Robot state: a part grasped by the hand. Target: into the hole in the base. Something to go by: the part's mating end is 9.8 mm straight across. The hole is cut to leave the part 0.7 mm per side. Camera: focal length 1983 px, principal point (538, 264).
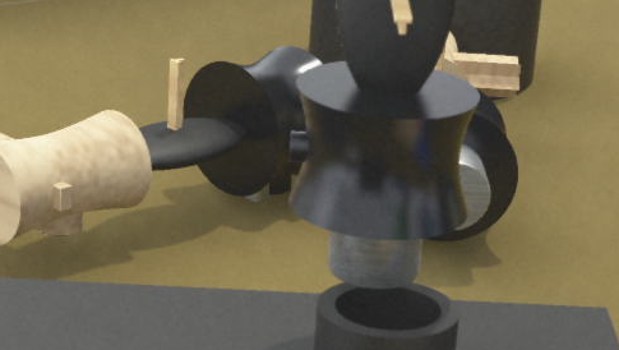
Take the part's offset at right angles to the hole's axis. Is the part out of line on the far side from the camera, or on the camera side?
On the far side from the camera, 5 mm.
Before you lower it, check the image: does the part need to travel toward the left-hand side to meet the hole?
No
